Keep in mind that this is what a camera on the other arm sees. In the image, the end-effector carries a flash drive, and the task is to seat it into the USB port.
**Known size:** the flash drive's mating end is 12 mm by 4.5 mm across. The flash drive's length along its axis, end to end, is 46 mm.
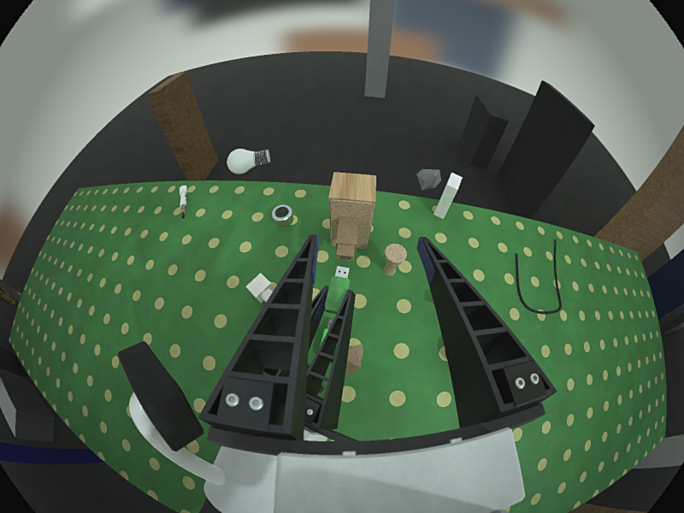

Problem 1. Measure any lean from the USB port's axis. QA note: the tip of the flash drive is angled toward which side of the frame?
Right

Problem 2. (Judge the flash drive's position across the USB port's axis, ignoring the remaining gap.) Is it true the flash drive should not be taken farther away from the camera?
No
